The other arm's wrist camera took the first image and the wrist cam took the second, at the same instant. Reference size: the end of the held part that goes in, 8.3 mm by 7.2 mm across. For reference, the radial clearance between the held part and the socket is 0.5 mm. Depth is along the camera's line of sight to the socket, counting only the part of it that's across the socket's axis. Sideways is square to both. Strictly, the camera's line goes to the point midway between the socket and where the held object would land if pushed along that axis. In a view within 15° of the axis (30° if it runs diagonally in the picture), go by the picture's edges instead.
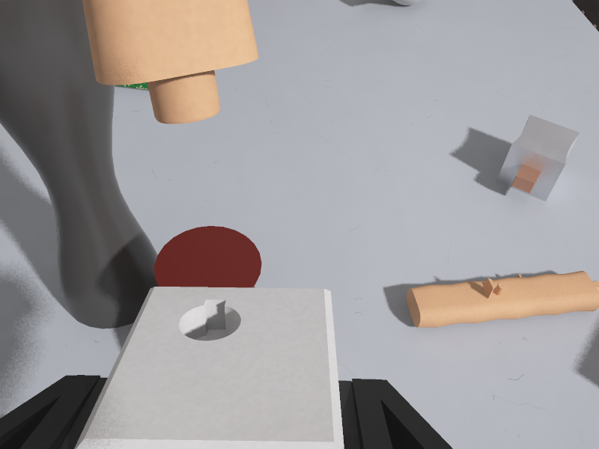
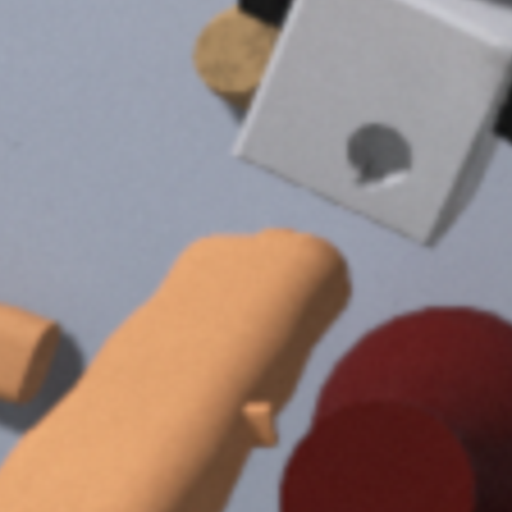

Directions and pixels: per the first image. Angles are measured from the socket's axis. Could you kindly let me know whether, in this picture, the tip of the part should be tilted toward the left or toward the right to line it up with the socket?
The tip should be tilted toward the left.
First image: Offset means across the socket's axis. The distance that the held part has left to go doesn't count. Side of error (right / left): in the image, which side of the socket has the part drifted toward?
Left
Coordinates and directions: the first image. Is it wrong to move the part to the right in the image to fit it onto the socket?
No
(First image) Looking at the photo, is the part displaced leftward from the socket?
Yes
